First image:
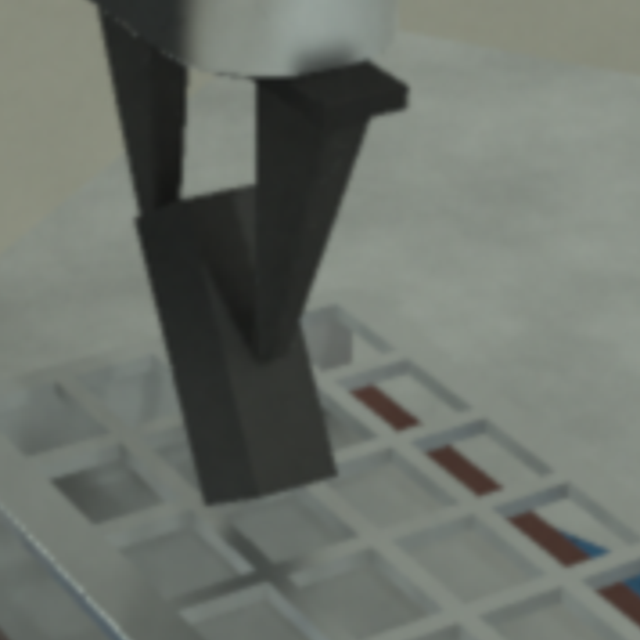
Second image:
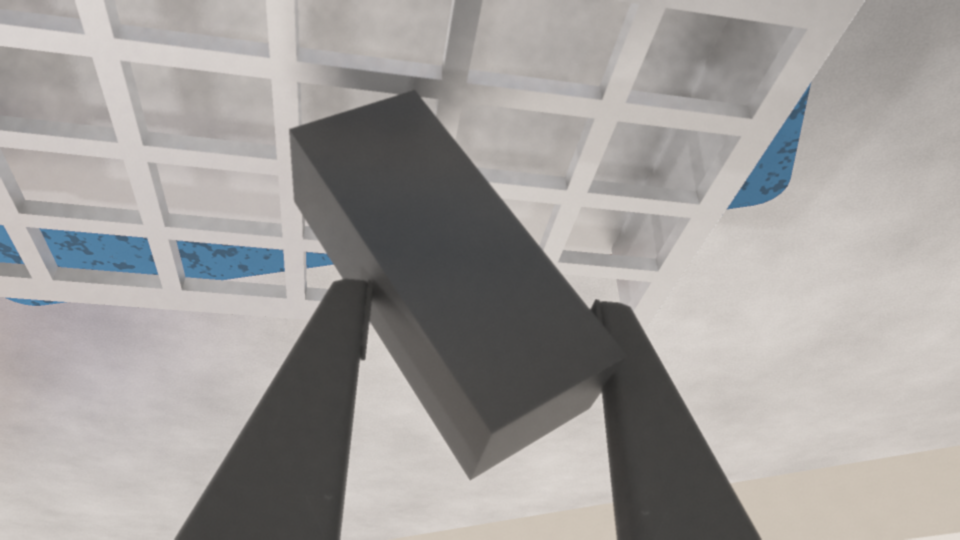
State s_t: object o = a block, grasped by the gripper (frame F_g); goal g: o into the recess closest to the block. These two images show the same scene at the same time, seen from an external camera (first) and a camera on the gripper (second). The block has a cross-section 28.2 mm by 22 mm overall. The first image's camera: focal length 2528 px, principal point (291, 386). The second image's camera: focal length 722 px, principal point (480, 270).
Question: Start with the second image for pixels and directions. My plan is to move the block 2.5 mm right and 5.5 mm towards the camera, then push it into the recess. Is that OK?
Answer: Not yet. That move goes the wrong way. Swing the block's rear end 33 degrees left, pivoting on its tip. Move the block 2.5 mm right and 5.5 mm away from the camera. Then slide it straight in.
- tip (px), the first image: (270, 491)
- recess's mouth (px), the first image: (284, 519)
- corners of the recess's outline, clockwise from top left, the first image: (210, 503), (293, 477), (360, 536), (275, 563)
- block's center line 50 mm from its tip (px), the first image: (220, 286)
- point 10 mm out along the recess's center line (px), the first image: (285, 484)
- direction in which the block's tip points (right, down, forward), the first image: [0.24, 0.97, 0.01]
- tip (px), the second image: (353, 146)
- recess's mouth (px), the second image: (366, 132)
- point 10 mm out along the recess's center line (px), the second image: (362, 163)
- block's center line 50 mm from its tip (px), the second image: (480, 326)
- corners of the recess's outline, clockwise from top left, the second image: (297, 82), (438, 99), (426, 175), (300, 162)
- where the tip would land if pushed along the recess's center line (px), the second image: (357, 112)
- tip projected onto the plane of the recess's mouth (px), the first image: (269, 530)
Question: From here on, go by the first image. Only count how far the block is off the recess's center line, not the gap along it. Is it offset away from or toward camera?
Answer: Toward
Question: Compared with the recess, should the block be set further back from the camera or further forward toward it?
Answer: Further back
